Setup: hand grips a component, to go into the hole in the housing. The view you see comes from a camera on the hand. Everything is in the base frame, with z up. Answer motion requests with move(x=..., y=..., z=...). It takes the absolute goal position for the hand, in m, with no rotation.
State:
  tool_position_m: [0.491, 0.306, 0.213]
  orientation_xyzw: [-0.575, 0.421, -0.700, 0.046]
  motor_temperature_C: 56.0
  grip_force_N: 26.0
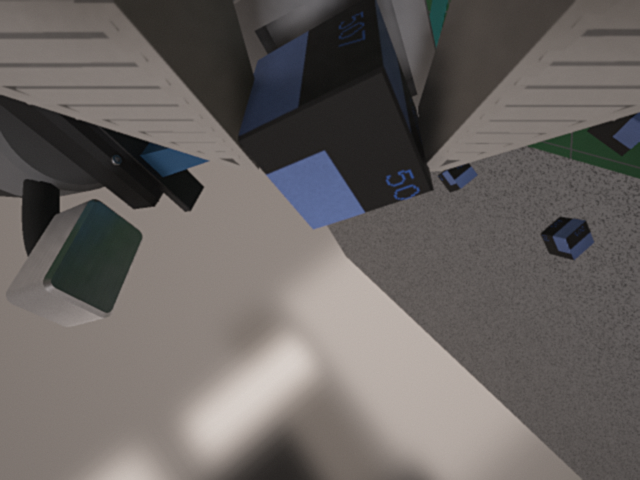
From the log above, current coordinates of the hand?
[0.491, 0.306, 0.213]
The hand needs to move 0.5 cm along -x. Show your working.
Now at [0.491, 0.306, 0.213]
Move by [-0.005, 0.000, 0.000]
x: 0.491 - 0.005 = 0.486
y: 0.306 + 0.000 = 0.306
z: 0.213 + 0.000 = 0.213
Answer: move(x=0.486, y=0.306, z=0.213)
